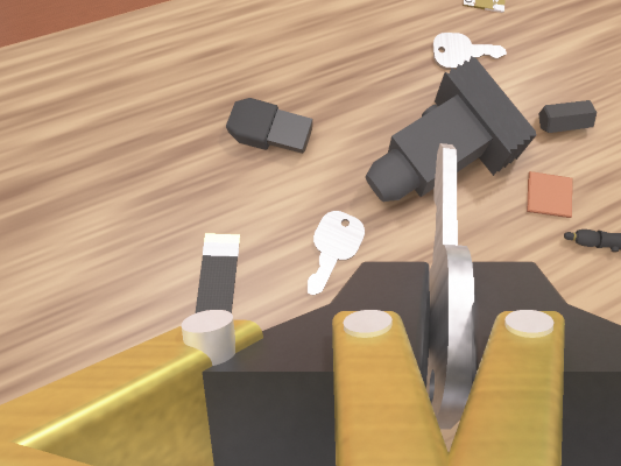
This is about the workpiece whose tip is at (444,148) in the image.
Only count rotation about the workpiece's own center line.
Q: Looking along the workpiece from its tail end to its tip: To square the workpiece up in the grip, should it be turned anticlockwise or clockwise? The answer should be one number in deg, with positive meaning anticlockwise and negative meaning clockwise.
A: 11
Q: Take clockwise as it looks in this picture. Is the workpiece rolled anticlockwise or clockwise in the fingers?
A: Clockwise
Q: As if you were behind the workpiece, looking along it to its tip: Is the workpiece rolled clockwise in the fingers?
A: Yes
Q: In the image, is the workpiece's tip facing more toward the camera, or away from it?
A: Away
